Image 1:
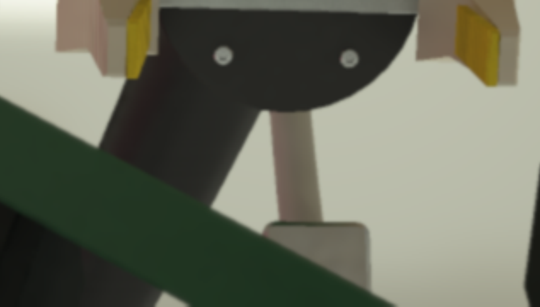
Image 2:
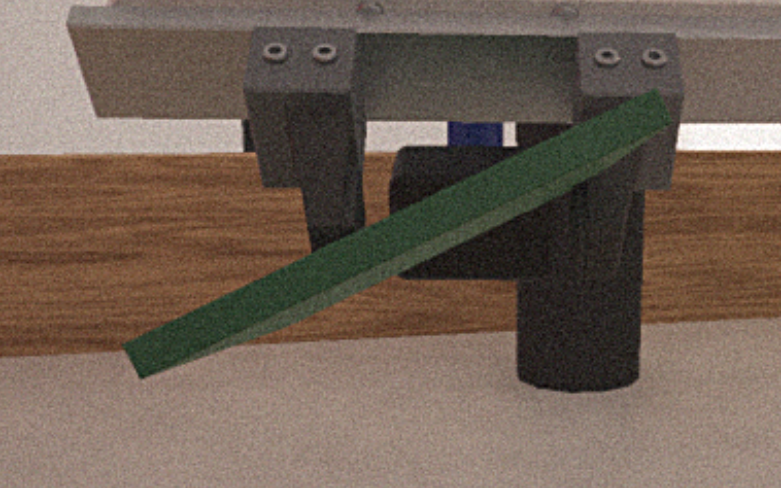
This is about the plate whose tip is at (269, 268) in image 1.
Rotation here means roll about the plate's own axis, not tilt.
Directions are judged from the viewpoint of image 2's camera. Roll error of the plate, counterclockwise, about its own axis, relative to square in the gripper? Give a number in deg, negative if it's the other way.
26
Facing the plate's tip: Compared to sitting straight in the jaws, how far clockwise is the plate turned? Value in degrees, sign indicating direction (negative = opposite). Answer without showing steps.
-26
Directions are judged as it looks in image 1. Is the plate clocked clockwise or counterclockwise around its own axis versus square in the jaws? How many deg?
clockwise, 26 degrees
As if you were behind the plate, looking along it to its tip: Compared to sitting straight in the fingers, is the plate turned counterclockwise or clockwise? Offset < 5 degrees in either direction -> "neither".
clockwise
